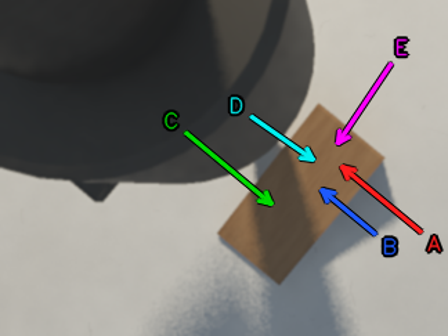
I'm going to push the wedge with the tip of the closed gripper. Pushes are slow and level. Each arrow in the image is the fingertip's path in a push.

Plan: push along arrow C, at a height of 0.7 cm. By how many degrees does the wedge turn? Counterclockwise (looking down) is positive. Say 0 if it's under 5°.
20

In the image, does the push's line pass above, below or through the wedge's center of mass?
Below it

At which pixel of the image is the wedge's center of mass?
(312, 180)

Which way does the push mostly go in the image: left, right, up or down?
right

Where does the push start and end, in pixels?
From (186, 133) to (271, 203)
